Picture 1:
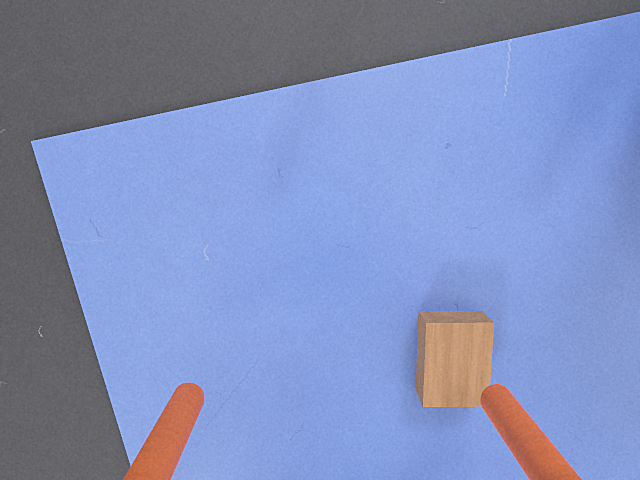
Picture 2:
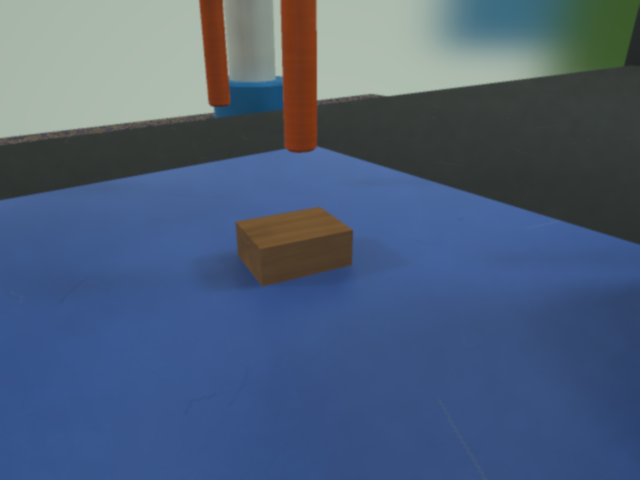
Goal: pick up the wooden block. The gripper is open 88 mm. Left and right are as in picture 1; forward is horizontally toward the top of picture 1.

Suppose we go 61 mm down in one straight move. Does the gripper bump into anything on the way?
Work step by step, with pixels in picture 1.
Path of the gripper's tip: (342, 396) to (334, 328)
Height above the table: 41 mm to -19 mm
After 28 mm, a finger hits the wooden block at (476, 364).
Answer: Yes.
